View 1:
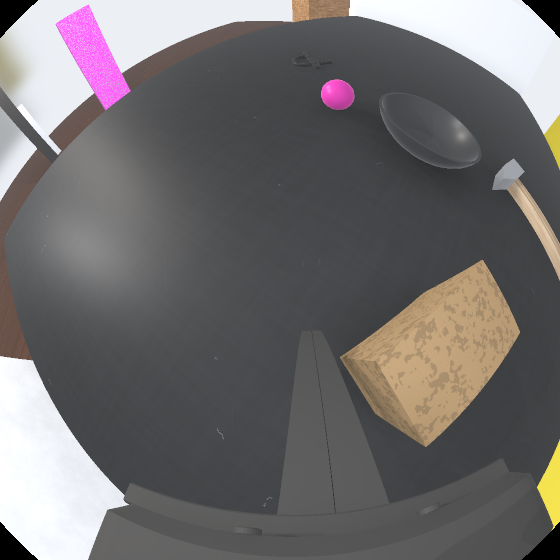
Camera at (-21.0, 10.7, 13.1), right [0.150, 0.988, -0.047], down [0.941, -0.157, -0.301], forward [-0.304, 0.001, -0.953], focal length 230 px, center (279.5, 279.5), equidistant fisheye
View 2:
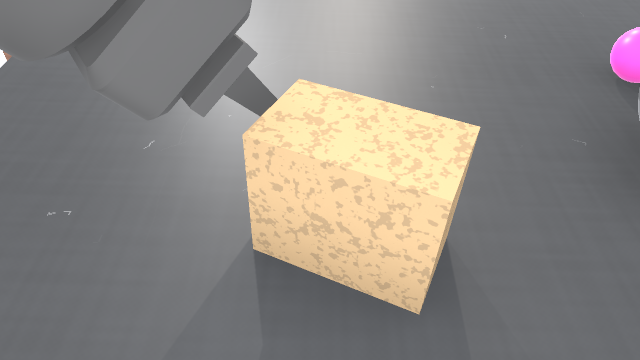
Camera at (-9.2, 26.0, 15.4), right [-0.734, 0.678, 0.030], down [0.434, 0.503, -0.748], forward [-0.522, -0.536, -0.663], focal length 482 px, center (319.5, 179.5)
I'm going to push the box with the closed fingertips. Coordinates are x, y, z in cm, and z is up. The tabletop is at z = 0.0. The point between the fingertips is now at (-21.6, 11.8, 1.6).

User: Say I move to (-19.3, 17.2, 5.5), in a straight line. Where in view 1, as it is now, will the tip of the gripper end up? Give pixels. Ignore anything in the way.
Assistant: (459, 352)

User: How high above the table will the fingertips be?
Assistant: 5.5 cm

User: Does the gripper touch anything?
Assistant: Yes.
